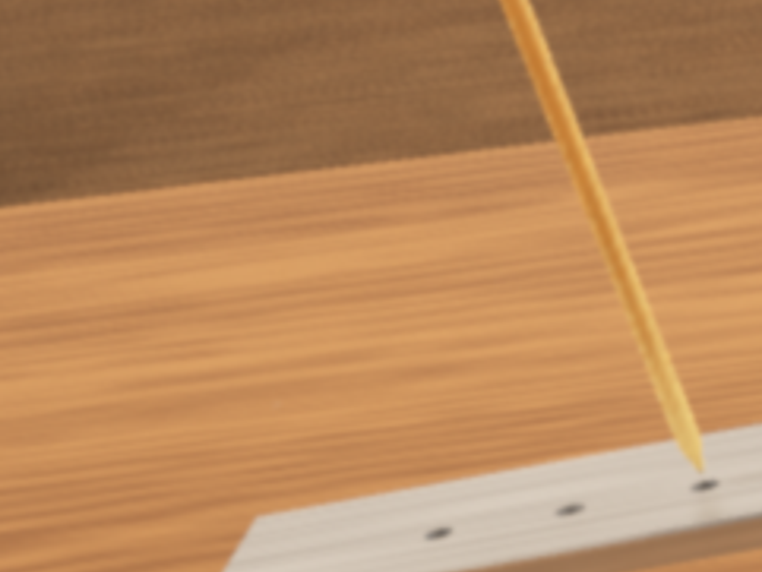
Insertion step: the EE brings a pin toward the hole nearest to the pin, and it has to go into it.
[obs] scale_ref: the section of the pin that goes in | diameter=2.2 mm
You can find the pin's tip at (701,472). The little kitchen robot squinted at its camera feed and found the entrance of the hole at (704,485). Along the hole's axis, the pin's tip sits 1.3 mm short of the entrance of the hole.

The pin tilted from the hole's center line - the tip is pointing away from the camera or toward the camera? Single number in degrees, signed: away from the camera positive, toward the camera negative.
14

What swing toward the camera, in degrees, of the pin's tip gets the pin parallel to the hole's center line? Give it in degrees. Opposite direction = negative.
14

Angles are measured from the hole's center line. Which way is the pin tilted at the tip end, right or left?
Right

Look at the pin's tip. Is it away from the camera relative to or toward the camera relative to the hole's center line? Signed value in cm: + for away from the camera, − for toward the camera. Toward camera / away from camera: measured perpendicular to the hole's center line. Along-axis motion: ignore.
0.00

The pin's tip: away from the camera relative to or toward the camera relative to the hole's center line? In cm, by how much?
0.00 cm

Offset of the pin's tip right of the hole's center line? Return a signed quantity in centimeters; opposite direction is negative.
0.00

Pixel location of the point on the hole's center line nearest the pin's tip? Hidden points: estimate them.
(701,472)

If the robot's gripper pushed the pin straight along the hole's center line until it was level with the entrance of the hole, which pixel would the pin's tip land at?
(704,485)
